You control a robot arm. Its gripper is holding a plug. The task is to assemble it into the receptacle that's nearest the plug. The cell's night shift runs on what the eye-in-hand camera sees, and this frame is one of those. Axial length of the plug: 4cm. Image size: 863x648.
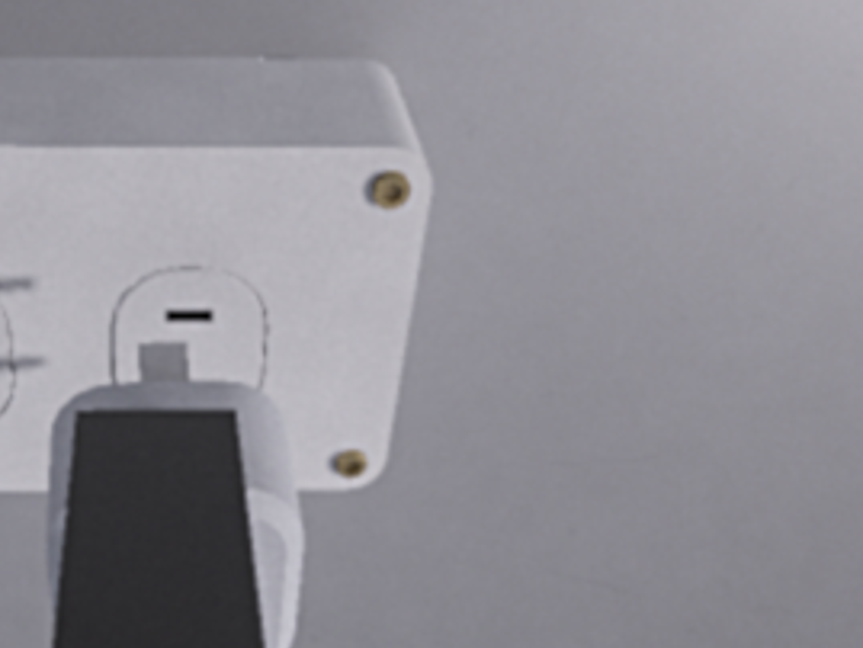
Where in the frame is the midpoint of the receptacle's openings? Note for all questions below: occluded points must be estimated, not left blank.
(188, 354)

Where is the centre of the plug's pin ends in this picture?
(162, 386)

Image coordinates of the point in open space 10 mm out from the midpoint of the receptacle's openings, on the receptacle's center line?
(191, 393)

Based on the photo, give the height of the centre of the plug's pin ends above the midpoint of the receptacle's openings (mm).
19.2 mm

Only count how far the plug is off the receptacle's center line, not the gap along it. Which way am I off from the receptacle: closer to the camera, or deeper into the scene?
Closer to the camera.

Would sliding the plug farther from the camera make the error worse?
No

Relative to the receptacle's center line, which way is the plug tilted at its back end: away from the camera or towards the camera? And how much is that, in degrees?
away, 2 deg

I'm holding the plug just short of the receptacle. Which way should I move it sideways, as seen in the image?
Right.
